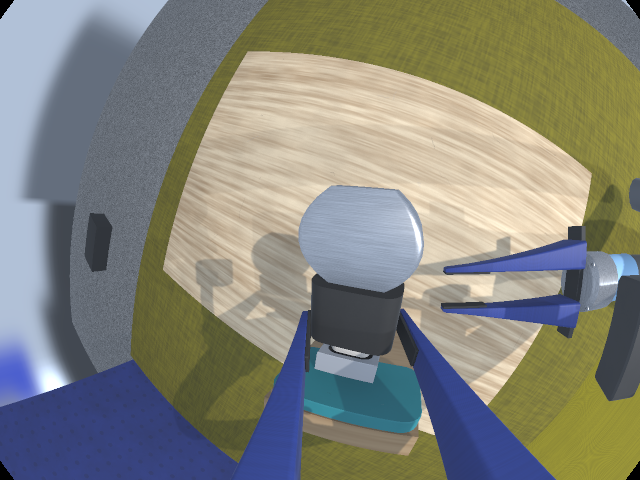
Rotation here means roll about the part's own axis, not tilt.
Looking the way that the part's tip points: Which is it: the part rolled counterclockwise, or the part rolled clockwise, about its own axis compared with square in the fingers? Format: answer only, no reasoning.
Clockwise
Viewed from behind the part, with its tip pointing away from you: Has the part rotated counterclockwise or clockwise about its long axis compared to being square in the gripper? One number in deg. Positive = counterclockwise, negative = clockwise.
-22
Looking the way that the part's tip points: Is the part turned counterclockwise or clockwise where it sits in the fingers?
Clockwise
